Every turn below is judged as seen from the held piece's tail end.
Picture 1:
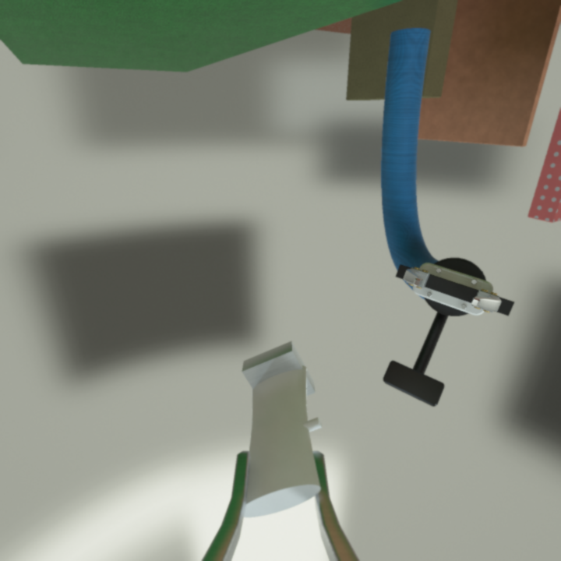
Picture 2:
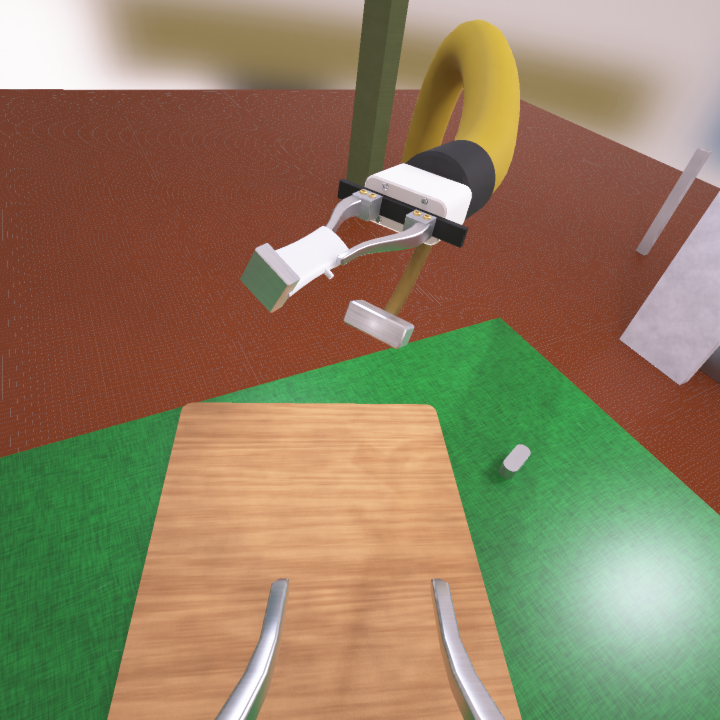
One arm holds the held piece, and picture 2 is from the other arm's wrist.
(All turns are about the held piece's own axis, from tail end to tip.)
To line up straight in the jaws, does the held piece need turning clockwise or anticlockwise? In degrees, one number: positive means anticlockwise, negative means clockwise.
-26
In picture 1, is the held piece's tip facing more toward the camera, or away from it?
away
